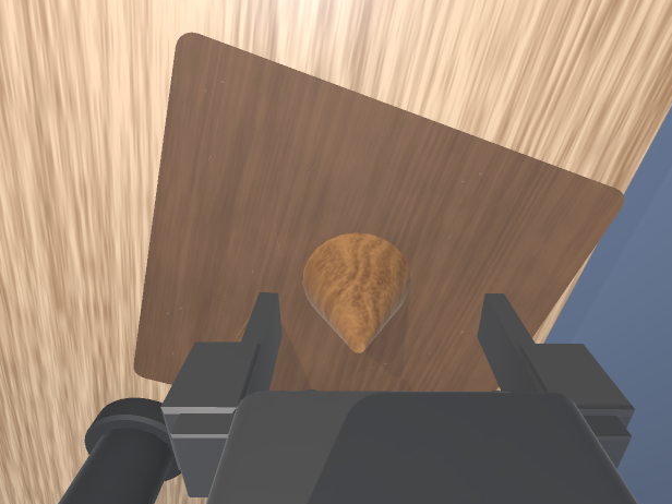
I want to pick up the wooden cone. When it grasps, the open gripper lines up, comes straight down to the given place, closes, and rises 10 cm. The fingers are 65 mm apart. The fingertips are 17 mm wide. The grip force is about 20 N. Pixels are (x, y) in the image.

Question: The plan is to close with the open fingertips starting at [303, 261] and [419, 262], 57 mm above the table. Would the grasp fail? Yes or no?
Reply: Yes
